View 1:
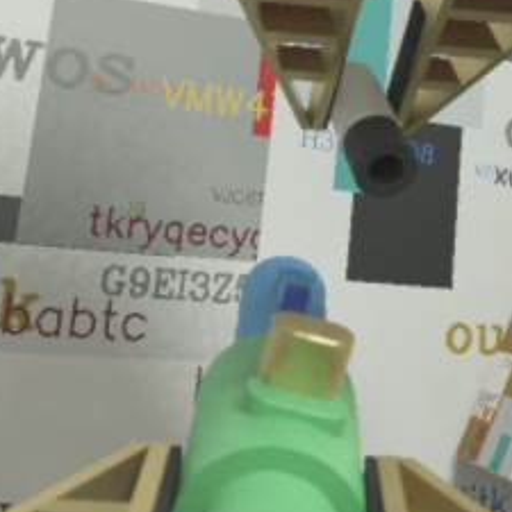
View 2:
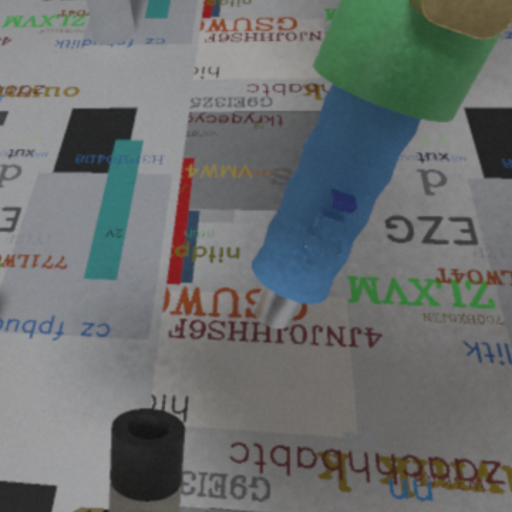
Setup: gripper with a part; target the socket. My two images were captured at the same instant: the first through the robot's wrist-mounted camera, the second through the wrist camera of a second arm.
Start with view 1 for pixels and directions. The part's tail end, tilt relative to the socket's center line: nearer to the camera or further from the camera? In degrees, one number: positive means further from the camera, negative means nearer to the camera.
-20

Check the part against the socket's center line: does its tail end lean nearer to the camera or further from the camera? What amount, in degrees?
20° nearer

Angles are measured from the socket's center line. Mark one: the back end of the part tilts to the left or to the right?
left

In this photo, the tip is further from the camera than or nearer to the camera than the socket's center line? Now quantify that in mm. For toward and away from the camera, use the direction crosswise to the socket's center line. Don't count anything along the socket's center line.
0.3 mm further

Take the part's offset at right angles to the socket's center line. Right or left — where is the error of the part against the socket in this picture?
Left
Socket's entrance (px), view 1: (386, 170)
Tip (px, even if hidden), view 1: (284, 274)
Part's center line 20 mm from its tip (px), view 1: (280, 352)
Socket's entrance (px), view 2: (148, 427)
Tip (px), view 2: (271, 316)
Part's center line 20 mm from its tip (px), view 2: (338, 179)
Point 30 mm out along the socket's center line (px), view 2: (161, 181)
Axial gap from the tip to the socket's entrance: 12.3 mm
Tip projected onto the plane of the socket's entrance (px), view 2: (262, 402)
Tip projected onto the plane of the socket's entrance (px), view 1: (269, 213)
